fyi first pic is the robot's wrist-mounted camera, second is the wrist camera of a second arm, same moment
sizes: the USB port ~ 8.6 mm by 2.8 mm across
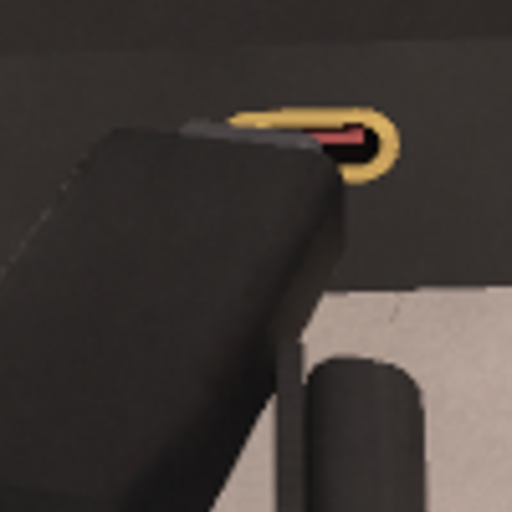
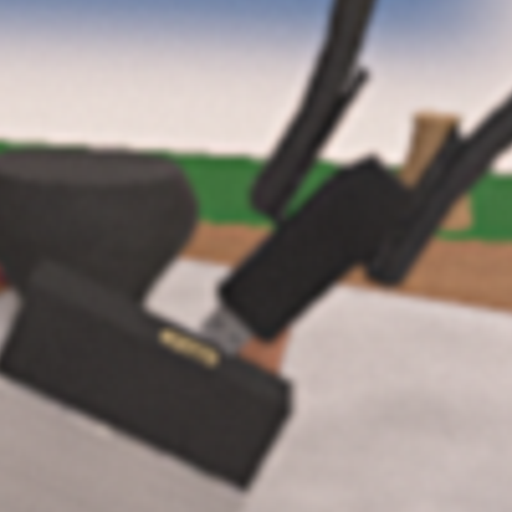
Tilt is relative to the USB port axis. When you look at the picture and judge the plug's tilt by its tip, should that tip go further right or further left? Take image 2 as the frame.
The tip should go further right.
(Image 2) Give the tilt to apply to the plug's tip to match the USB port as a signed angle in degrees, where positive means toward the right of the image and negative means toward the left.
+18°
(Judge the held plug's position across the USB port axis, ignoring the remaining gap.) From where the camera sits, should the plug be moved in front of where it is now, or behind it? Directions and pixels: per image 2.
behind
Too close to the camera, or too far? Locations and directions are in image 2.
Too close.
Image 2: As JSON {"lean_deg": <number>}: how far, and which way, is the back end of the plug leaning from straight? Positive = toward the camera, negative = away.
{"lean_deg": 6}
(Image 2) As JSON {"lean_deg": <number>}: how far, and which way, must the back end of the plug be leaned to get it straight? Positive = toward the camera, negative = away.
{"lean_deg": -6}
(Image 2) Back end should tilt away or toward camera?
away
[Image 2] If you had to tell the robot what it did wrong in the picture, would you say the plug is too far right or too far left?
I'd say it's too far right.
